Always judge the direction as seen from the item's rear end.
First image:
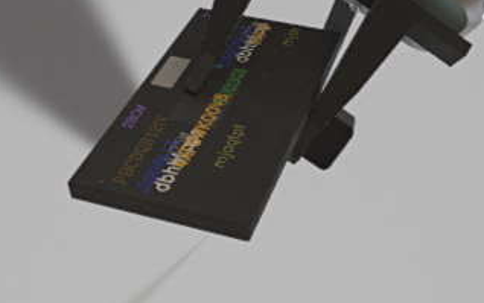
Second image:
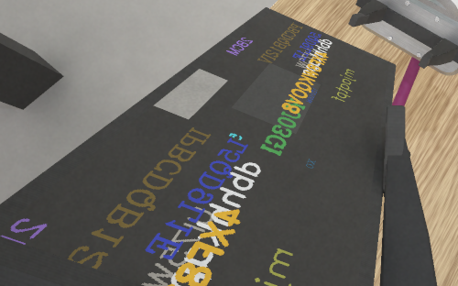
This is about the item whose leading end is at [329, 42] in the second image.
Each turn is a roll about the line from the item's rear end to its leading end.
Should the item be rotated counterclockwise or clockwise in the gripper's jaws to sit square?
counterclockwise
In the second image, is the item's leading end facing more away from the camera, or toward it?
away
